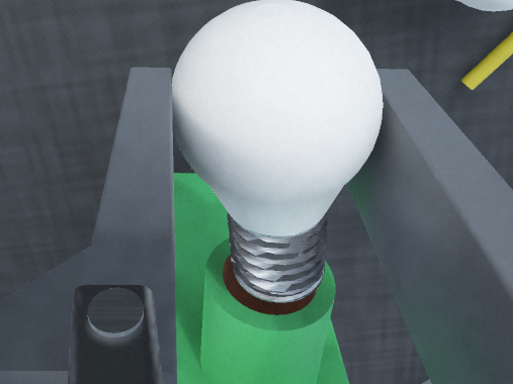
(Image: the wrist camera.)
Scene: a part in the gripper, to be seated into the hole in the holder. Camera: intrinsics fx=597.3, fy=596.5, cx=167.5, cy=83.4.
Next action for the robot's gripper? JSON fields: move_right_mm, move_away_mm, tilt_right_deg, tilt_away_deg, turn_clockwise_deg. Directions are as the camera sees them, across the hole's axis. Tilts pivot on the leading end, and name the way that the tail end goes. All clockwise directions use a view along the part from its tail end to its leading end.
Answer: {"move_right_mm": -1.3, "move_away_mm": 4.6, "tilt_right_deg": 7, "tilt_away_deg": 4, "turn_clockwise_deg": 0}
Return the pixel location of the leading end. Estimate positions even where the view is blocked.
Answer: (277, 266)
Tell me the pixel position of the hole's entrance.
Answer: (269, 276)
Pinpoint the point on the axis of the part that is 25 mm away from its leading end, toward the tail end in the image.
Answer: (274, 161)
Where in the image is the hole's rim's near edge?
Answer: (264, 313)
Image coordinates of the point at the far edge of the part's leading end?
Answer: (281, 235)
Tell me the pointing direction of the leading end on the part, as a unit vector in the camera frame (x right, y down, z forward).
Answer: [0.12, 0.84, 0.53]
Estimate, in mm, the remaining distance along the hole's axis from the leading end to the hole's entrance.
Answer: 7.7 mm
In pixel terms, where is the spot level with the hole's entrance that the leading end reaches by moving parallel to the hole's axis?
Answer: (273, 295)
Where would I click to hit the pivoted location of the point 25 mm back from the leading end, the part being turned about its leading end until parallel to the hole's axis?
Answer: (293, 156)
